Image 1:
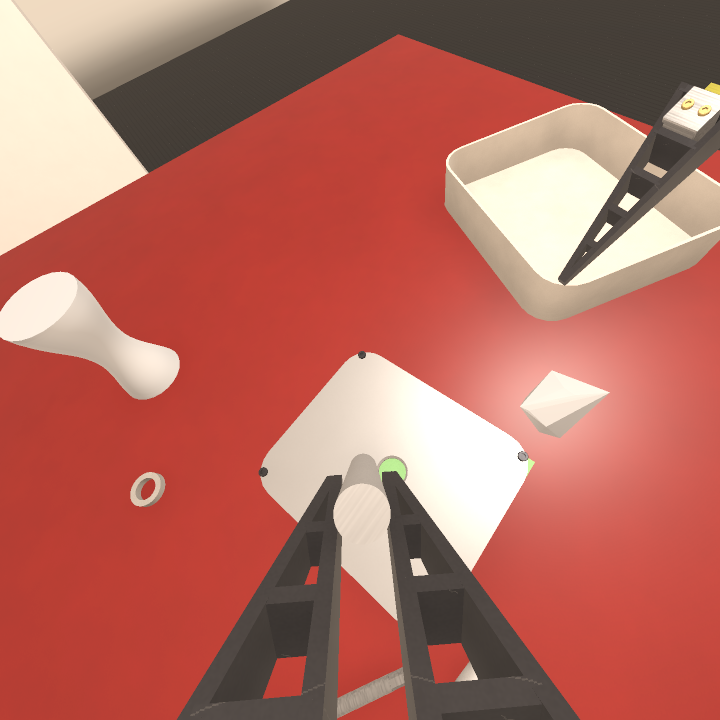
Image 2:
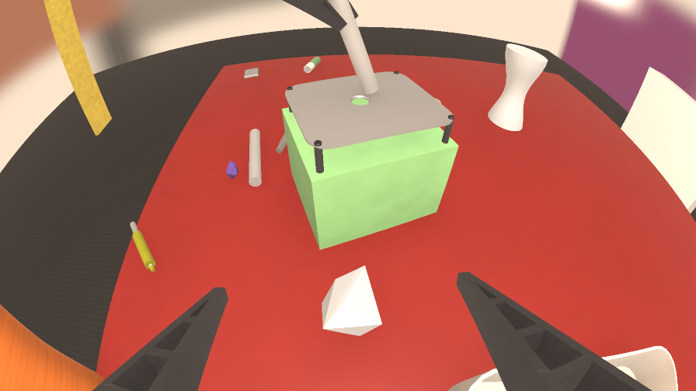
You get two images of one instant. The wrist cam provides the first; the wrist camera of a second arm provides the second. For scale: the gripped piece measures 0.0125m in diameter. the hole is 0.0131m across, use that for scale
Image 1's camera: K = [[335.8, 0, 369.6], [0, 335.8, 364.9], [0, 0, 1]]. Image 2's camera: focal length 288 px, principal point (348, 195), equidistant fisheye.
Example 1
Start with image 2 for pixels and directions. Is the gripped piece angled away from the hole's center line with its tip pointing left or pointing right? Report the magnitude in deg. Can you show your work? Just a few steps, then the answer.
Tip at (370, 89)
50 mm back along its center line: (348, 29)
If it were straight, that would be at (374, 25)
The difference has a component of 25.1 px left
At about 1.5 px/mm, that's 25.1 / 1.5 = 16.7 mm
Its upper end leans asin(16.7 / 50) = 20° that way, so its tip points right
=> Right, 20 deg

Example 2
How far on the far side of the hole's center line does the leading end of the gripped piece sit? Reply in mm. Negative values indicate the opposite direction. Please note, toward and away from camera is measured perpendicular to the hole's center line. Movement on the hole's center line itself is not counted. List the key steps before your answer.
Tip at (370, 89), hole at (360, 100)
Gap along the axis ≈ 3.5 mm
Pushed straight in, it lands at (370, 94)
Its miss has a component of 6.7 px farther from the camera
Scale that way ≈ 0.61 px/mm
Offset = 6.7 / 0.61 = 11.0 mm
=> +11.0

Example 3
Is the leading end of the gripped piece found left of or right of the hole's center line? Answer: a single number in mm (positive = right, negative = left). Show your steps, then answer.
Tip at (370, 89), hole at (360, 100)
Gap along the axis ≈ 3.5 mm
Pushed straight in, it lands at (370, 94)
Its miss has a component of 10.0 px right
Scale that way ≈ 1.35 px/mm
Offset = 10.0 / 1.35 = 7.4 mm
=> +7.4

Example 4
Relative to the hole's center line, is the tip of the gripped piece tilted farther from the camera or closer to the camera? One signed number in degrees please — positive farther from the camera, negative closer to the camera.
+2
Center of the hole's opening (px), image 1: (391, 471)
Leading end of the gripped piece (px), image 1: (363, 467)
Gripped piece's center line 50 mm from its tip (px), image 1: (362, 485)
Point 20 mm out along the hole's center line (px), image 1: (386, 463)
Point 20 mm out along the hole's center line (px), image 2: (361, 75)
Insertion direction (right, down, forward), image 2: [-0.01, 0.68, 0.73]
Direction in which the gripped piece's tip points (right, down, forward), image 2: [0.33, 0.64, 0.69]
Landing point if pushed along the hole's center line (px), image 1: (364, 468)

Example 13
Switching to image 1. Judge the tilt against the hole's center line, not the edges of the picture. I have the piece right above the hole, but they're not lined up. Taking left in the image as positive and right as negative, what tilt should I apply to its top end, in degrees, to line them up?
10°
